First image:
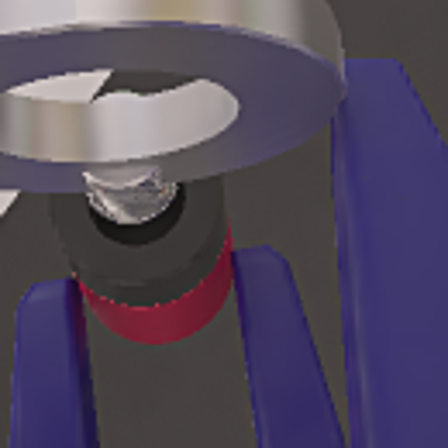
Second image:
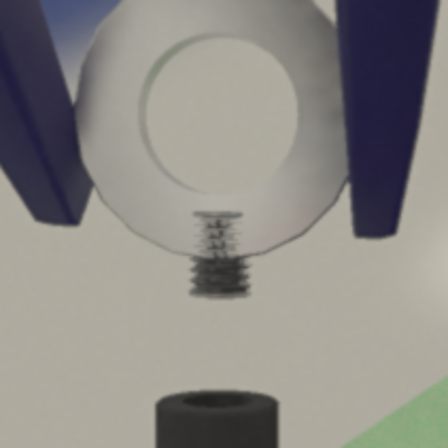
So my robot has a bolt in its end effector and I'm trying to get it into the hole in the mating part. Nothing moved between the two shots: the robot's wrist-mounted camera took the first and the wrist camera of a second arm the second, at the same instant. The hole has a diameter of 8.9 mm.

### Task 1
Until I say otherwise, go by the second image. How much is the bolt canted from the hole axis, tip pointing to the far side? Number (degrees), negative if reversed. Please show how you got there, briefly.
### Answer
Tip at (220, 295)
30 mm back along its center line: (220, 45)
If it were straight, that would be at (220, 45)
The difference has a component of 0.0 px to the far side
At about 1.1 px/mm, that's 0.0 / 1.1 = 0.0 mm
Its back end leans asin(0.0 / 30) = 0° that way
So: 0

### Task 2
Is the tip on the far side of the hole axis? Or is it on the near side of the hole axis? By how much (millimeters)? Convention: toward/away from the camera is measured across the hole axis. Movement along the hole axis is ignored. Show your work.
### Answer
The second image: tip at (220, 295), hole at (217, 400)
The first image: tip at (132, 178), hole at (136, 196)
Let g be the gap along the axis, d the offset away from the second image's camera, and s the offset to the right in the second image
s ≈ 0.4 mm
In the second image it looks 12.8 mm out along the axis: 0.98 g + 0.19 d = 12.8
In the first image it looks 1.6 mm out along the axis: 0.3 g + 0.95 d - 0.09 s = 1.6
Solving: g = 13.6 mm, d = -2.6 mm
So: 2.6 mm to the near side
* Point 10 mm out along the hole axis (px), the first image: (125, 162)
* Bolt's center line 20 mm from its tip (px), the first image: (106, 95)
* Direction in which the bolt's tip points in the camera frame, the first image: [0.00, 0.49, 0.87]
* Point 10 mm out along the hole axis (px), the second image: (217, 322)
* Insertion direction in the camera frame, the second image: [-0.01, 0.99, 0.13]
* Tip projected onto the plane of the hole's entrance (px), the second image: (220, 404)
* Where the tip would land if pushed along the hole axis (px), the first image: (146, 224)

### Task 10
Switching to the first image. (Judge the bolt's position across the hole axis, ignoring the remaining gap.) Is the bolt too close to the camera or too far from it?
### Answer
Too close
